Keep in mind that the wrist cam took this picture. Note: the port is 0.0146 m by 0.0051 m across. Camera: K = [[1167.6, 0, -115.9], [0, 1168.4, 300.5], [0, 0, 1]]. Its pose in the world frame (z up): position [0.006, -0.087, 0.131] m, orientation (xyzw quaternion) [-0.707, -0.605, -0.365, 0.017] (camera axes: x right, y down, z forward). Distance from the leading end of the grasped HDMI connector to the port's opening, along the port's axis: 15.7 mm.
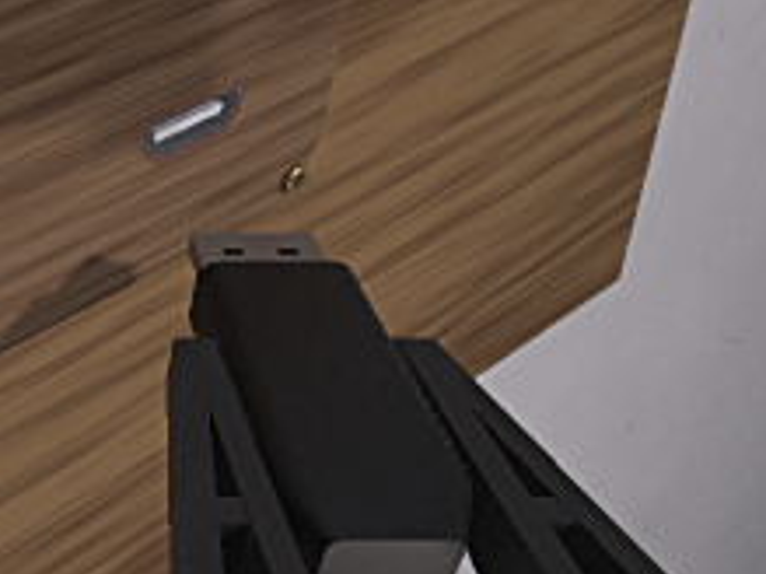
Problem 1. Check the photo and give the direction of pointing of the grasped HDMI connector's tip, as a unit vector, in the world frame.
[-0.12, 0.53, -0.84]
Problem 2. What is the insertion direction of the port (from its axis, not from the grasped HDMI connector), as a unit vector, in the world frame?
[-0.14, -0.02, -0.99]
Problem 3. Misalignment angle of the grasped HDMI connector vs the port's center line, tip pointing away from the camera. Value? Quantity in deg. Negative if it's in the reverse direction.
29
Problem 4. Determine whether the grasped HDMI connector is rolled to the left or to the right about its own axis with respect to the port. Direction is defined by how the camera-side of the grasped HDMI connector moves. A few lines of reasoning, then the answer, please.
Across its tip, its midline runs from (187, 248) to (307, 248)
Matched to the port, that would run from (187, 252) to (308, 243)
So it's rolled about 5° to the right
Final answer: Right
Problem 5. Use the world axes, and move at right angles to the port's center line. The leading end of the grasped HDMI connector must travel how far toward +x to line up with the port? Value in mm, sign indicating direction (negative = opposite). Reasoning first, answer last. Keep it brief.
Move toward the bottom of the picture ≈ -8.8 mm, along [0.83, -0.55, -0.10]
Move further from the camera ≈ -0.1 mm, along [0.54, 0.84, -0.09]
x: -8.8 × 0.83 + -0.1 × 0.54 = -7.4 mm
Final answer: -7.4
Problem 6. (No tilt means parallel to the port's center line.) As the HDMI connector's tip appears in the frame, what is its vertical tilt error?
Tip tilted up
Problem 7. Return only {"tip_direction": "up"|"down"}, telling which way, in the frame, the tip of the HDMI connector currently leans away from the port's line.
{"tip_direction": "up"}
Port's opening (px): (193, 125)
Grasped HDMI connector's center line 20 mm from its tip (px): (296, 356)
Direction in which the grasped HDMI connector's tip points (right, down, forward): [0.00, -0.59, 0.80]
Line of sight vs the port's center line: 56°
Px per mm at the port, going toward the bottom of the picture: 8.4
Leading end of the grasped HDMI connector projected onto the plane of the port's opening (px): (153, 185)
